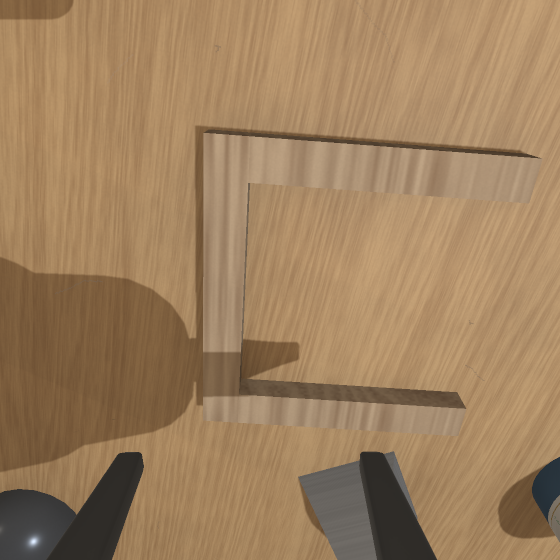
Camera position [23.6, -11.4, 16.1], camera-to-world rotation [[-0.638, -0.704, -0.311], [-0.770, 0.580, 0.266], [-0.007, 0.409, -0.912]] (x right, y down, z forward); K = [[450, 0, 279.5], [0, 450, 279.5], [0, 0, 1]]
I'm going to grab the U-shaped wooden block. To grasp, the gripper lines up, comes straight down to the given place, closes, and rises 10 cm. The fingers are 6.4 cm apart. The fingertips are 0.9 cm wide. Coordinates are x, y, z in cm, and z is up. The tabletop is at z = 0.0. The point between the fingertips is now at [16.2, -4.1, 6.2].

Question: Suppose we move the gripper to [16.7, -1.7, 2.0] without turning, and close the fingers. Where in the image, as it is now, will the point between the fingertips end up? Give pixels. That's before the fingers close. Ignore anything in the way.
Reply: [203, 401]

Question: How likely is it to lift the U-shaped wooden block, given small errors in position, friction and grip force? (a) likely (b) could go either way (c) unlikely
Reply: c

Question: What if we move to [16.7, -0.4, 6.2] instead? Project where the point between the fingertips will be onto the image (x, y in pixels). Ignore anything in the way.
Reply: [153, 506]

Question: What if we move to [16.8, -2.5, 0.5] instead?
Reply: [221, 365]
